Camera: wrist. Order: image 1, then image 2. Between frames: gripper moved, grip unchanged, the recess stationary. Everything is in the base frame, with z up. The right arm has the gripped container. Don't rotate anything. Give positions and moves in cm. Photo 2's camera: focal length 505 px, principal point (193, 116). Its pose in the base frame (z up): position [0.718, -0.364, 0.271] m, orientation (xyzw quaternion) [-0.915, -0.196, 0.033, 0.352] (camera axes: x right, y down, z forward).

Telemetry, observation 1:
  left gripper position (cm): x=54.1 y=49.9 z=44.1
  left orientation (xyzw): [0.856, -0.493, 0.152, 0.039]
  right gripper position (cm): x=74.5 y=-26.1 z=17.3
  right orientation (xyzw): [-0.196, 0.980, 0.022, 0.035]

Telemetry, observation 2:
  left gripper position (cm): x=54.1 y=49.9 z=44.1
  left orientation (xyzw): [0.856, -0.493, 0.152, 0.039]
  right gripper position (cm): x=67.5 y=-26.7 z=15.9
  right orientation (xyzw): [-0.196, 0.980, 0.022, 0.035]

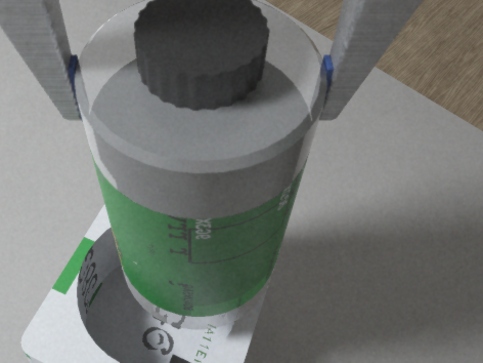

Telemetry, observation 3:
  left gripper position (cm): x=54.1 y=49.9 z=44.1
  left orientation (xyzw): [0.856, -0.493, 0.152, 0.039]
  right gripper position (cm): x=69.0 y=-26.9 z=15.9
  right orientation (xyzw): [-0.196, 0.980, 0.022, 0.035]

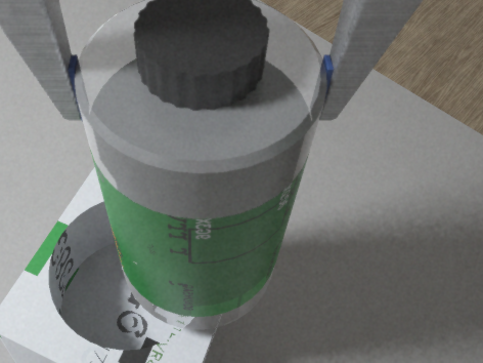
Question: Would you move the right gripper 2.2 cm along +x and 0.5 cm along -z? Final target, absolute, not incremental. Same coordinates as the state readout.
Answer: x=71.2 y=-26.9 z=15.4
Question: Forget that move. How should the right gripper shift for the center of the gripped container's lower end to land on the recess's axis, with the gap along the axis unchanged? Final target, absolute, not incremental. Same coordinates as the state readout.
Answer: x=66.3 y=-28.1 z=15.9
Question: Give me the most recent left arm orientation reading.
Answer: [0.856, -0.493, 0.152, 0.039]
